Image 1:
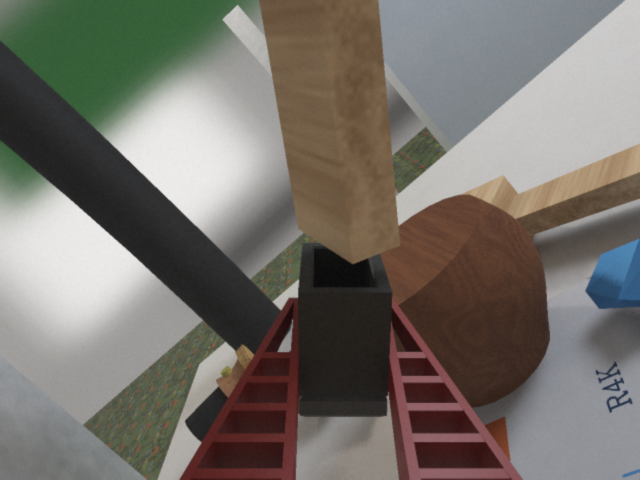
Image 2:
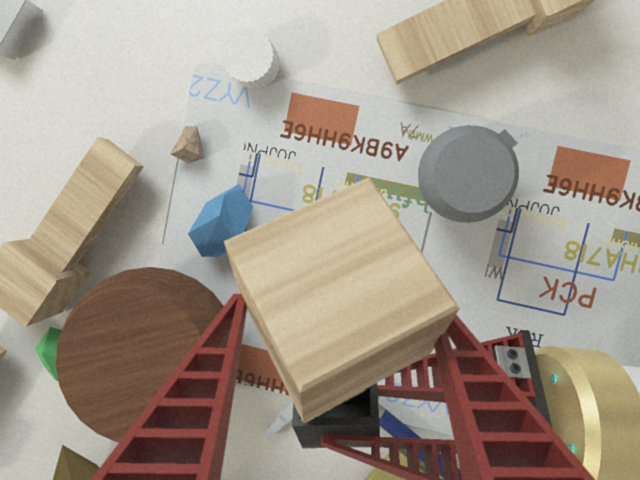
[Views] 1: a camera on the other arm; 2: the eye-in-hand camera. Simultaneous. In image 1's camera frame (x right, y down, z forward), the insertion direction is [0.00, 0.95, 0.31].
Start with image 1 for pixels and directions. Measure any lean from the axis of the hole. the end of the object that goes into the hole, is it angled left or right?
right
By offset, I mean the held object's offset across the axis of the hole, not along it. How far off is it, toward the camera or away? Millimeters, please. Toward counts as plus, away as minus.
-3.0 mm
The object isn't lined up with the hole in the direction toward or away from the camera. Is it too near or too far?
Too far
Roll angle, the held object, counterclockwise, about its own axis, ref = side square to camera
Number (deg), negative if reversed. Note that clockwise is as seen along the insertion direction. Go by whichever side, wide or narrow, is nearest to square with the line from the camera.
28
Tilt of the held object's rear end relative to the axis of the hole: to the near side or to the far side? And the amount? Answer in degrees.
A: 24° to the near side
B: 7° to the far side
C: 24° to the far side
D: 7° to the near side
D
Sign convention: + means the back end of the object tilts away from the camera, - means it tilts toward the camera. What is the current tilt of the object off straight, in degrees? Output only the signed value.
-7
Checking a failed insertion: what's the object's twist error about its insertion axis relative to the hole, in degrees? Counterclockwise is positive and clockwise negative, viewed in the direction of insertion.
28°
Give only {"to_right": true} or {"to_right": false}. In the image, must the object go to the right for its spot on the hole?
{"to_right": false}
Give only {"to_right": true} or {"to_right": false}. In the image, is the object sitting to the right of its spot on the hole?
{"to_right": true}
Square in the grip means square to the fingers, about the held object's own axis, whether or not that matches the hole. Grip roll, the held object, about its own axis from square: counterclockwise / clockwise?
Counterclockwise
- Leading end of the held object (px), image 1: (345, 236)
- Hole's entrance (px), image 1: (342, 264)
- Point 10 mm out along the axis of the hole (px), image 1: (342, 230)
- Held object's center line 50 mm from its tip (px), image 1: (321, 52)
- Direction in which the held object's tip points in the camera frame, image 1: [0.14, 0.90, 0.41]
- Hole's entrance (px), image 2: (335, 399)
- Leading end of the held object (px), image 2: (327, 391)
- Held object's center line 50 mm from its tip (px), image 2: (330, 360)
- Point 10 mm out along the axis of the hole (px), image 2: (333, 391)
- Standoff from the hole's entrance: 7.3 mm
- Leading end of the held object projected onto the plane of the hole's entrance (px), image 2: (328, 397)
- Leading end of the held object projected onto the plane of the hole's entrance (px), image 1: (345, 261)
